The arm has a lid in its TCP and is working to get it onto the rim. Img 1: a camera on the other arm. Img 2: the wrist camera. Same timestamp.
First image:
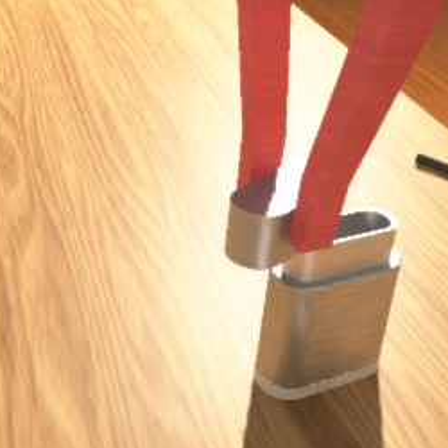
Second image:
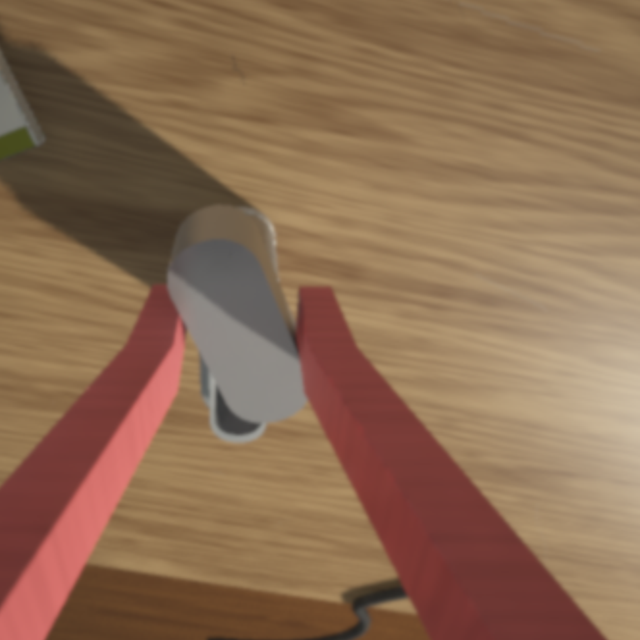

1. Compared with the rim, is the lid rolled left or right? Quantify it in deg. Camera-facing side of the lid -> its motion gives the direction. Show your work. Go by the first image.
Across its leading end, its midline runs from [257, 227] to [304, 249]
Matched to the rim, that would run from [265, 224] to [296, 252]
So it's rolled about 22° right
So: 22 degrees right
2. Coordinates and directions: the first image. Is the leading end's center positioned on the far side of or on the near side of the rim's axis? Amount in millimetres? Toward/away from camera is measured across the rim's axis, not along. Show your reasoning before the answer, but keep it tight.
The first image: leading end at [280, 238], rim at [343, 226]
The second image: leading end at [241, 296], rim at [238, 380]
Let g be the gap along the axis, d the offset away from the first image's camera, and s the offset to the right in the first image
s ≈ -19.7 mm
In the first image it looks -7.6 mm out along the axis: 0.87 g + 0.49 d + 0.02 s = -7.6
In the second image it looks 0.5 mm across the axis (right is positive): 0.78 d - 0.63 s = 0.5
Solving: g = 0.3 mm, d = -15.3 mm
So: 15.3 mm to the near side
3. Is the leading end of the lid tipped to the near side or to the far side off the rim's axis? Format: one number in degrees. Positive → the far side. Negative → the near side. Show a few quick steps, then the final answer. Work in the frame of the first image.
If it were straight, the lid would be seen about 59° from end-on
It's seen about 60° from end-on
Its back end leans 60 - 59 = 1° to the far side, so its leading end points to the near side
So: -1
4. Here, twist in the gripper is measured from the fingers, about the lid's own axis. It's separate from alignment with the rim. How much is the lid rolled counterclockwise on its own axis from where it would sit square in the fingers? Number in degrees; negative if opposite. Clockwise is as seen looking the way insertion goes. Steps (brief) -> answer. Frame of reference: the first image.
Across its leading end, its midline runs from [257, 227] to [304, 249]
Square in the fingers, that would run from [265, 224] to [296, 252]
So it's rolled about 22° counterclockwise
So: 22
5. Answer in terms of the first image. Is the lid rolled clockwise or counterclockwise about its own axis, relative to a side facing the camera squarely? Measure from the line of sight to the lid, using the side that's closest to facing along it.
Clockwise
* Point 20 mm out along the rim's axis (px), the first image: [353, 173]
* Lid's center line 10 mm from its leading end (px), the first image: [284, 211]
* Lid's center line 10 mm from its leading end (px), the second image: [242, 317]
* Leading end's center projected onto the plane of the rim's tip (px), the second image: [241, 295]
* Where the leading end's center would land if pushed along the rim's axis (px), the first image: [280, 239]
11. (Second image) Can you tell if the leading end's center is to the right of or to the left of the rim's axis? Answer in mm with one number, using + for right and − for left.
0.5
